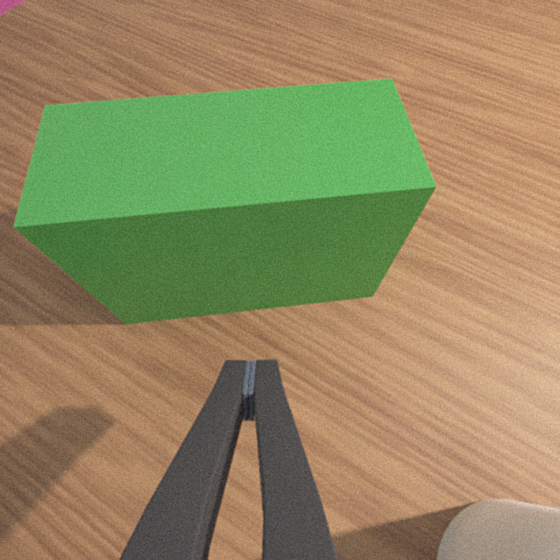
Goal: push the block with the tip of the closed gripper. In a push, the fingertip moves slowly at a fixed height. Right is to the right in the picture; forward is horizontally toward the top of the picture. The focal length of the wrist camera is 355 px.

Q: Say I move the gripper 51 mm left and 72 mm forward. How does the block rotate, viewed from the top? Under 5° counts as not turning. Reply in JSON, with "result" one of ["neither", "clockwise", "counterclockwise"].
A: {"result": "clockwise"}

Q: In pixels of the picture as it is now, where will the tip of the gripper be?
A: (147, 217)

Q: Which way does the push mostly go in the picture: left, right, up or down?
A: up
